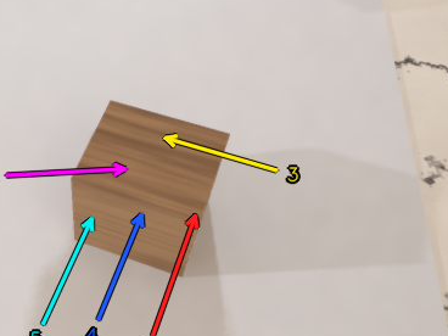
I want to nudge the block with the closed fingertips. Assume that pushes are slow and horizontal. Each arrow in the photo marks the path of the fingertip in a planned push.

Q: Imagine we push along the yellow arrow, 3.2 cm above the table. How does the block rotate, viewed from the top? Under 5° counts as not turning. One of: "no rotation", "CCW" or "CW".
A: CCW
